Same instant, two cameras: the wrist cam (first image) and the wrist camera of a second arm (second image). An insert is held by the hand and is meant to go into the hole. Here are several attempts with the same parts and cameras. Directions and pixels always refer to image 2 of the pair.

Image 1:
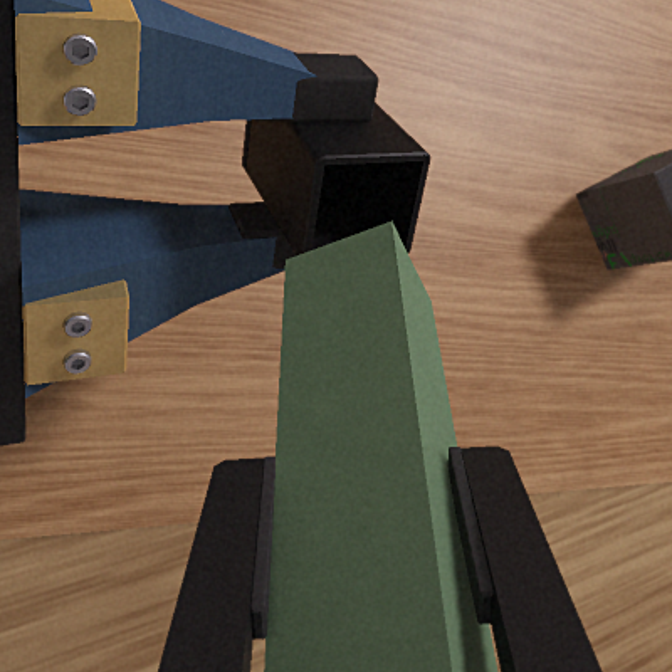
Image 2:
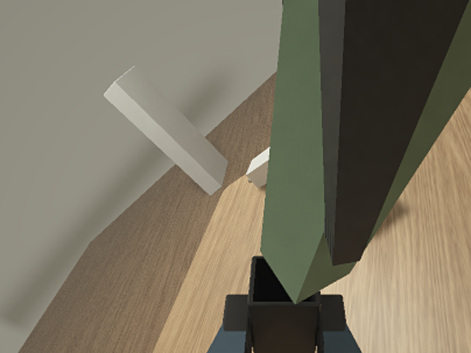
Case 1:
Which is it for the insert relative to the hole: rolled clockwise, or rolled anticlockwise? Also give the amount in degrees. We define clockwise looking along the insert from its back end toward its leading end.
Anticlockwise, 33.1°
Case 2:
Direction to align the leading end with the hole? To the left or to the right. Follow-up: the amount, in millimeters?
Left, 6.2 mm
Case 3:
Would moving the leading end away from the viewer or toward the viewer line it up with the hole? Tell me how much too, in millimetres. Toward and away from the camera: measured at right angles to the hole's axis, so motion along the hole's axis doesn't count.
Away, 5.8 mm
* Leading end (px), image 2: (304, 262)

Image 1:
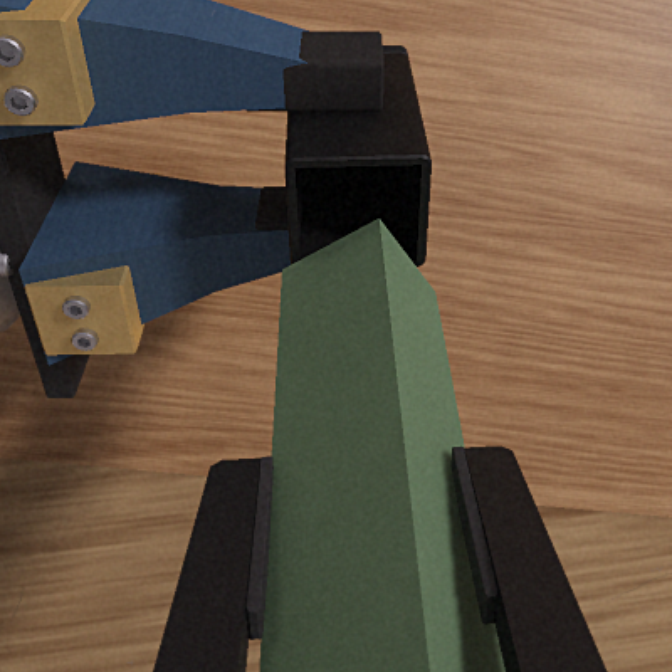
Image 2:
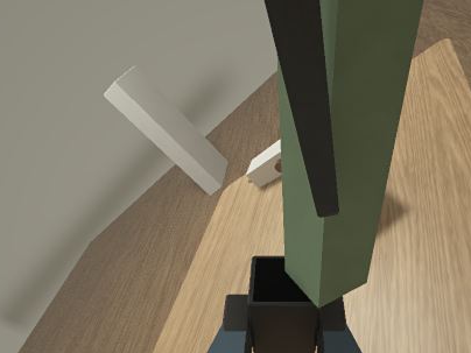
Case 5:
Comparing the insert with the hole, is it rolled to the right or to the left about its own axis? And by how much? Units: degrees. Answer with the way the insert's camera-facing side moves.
Right, 31.8°
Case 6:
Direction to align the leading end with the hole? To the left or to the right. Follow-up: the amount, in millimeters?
Left, 13.4 mm
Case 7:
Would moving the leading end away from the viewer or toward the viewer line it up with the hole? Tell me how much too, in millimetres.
Toward, 1.3 mm
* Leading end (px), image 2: (325, 276)
